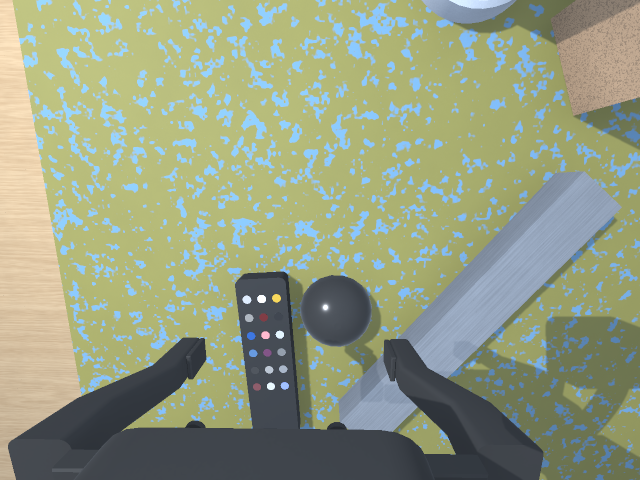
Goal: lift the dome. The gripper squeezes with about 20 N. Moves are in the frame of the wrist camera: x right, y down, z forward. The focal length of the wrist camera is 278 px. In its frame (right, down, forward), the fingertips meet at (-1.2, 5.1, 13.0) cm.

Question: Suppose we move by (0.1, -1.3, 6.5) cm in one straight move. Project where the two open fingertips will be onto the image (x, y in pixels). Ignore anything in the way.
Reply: (245, 294) and (363, 294)

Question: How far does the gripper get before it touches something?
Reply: All the way
